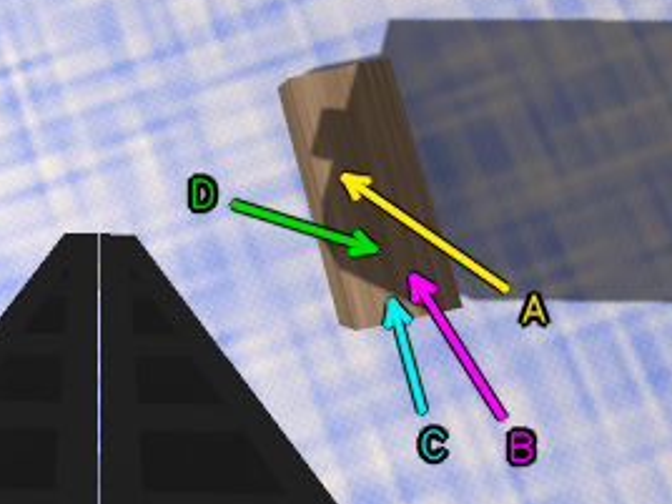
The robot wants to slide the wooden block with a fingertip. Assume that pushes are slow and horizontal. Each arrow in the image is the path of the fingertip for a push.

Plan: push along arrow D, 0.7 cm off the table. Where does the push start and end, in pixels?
From (234, 204) to (373, 249)

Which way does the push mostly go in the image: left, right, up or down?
right

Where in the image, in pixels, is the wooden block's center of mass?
(364, 191)

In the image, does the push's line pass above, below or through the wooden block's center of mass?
Below it

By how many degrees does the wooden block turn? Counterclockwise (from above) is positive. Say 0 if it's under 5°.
30
